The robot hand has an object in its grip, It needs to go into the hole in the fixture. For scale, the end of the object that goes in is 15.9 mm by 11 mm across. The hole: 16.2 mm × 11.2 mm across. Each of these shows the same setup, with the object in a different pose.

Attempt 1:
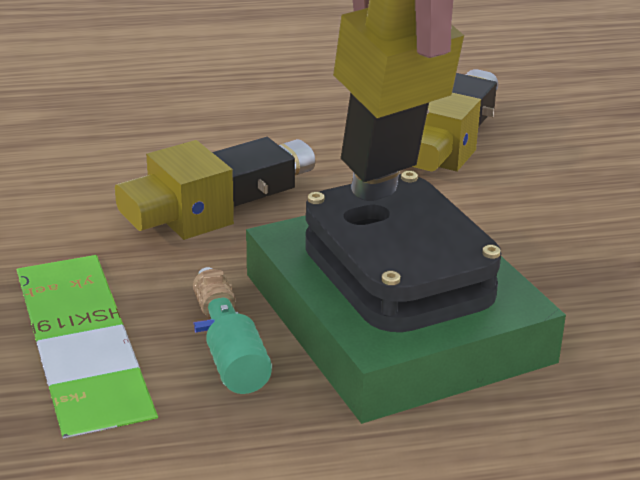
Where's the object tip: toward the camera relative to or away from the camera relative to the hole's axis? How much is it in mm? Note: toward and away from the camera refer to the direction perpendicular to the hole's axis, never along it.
Away, 1.0 mm
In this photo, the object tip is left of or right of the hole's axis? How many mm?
Right, 1.9 mm
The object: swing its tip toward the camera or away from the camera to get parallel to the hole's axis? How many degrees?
Toward, 10°
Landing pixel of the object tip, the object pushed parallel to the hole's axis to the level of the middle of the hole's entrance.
(372, 213)

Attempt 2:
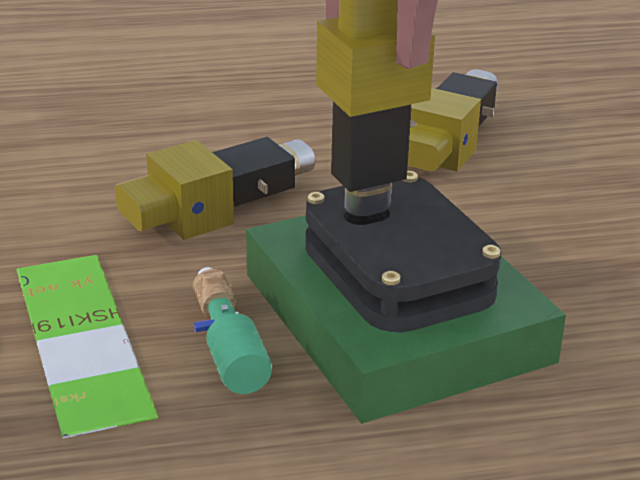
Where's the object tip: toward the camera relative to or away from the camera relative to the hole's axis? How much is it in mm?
0.0 mm
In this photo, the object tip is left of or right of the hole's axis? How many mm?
Right, 0.1 mm
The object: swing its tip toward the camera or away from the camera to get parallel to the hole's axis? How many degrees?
0°
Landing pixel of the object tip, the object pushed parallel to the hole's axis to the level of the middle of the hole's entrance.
(367, 214)

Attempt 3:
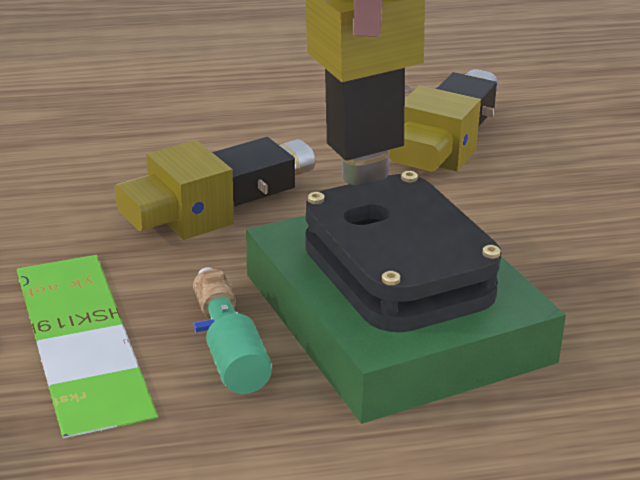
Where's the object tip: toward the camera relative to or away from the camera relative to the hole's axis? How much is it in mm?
Toward, 1.3 mm
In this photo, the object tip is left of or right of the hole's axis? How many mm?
Left, 0.9 mm
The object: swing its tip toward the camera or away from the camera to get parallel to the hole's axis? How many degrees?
0°
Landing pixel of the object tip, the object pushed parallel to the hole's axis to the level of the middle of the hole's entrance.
(363, 216)

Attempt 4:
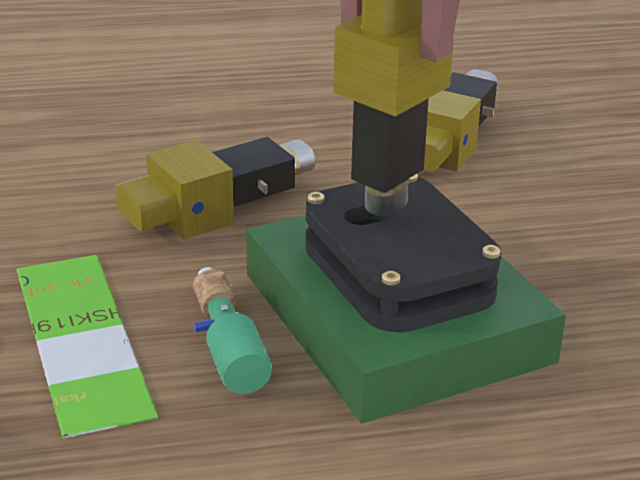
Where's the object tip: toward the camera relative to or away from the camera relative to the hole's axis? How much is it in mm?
Toward, 3.9 mm
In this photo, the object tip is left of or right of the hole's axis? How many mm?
Right, 6.2 mm
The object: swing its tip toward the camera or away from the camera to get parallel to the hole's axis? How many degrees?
0°
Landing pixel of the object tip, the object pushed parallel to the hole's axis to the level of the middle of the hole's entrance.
(385, 221)

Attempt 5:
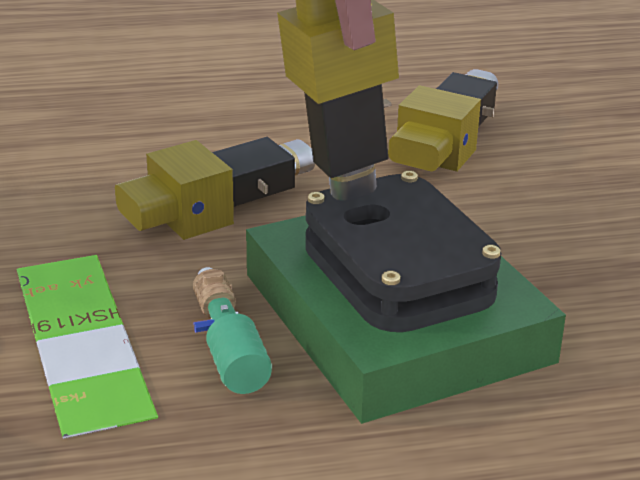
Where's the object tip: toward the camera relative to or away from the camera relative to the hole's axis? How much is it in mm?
Away, 2.7 mm
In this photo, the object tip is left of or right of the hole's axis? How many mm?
Left, 4.6 mm
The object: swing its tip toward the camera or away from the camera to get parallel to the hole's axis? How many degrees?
Toward, 1°
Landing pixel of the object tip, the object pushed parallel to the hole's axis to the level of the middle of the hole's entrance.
(353, 210)

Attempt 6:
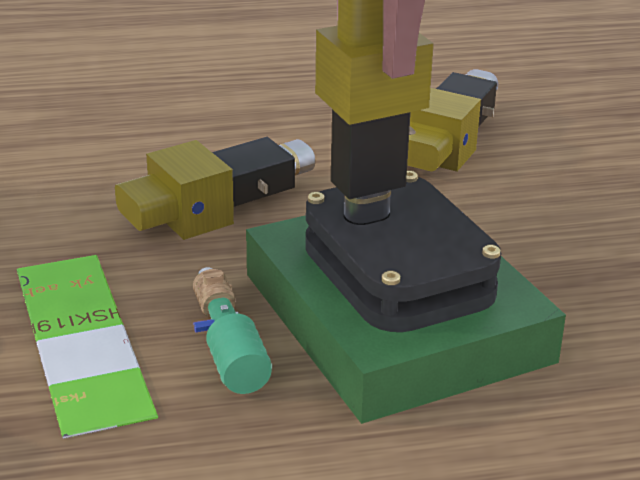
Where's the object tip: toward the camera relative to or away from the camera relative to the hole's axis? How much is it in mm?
0.0 mm
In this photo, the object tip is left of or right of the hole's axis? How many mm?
0.0 mm
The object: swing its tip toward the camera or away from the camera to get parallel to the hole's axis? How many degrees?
0°
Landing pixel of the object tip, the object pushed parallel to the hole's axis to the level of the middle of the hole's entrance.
(366, 214)

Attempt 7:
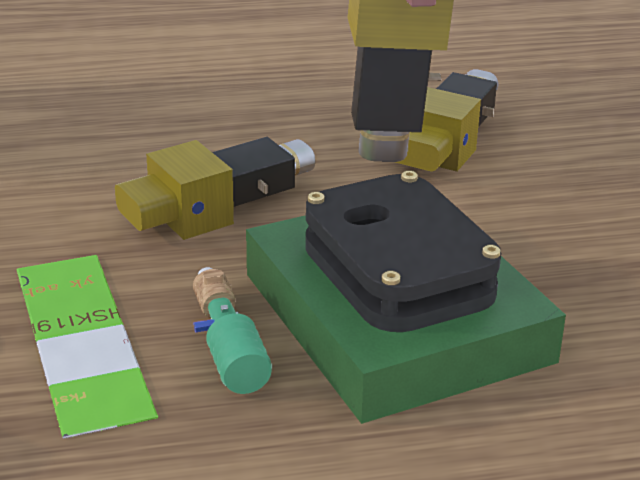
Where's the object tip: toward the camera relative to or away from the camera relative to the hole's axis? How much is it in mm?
Away, 2.3 mm
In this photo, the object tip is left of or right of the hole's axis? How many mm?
Right, 4.2 mm
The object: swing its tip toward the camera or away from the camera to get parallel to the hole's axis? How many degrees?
Away, 2°
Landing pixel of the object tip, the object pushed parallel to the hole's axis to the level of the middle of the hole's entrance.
(379, 211)
